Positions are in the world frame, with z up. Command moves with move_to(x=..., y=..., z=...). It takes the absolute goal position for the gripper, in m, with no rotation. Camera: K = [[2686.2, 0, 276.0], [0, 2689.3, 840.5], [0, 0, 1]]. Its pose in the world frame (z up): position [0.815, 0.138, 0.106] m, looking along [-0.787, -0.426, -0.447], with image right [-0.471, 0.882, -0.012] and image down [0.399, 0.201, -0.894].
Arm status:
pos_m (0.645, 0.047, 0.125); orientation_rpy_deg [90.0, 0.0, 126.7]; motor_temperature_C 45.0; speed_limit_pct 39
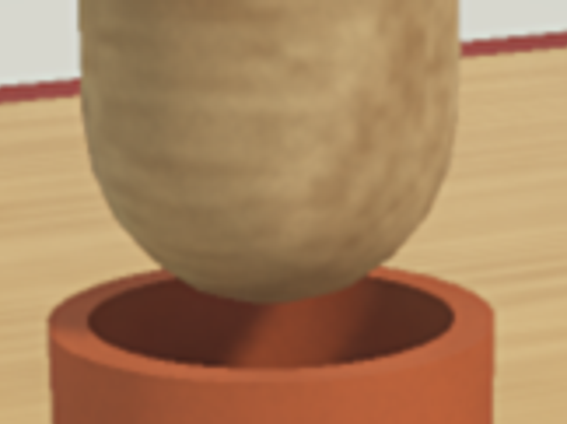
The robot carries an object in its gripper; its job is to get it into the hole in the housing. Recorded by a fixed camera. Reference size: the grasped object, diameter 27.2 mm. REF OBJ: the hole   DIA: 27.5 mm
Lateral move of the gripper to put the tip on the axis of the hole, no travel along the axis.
move_to(x=0.645, y=0.047, z=0.125)
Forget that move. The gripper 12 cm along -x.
move_to(x=0.525, y=0.047, z=0.125)
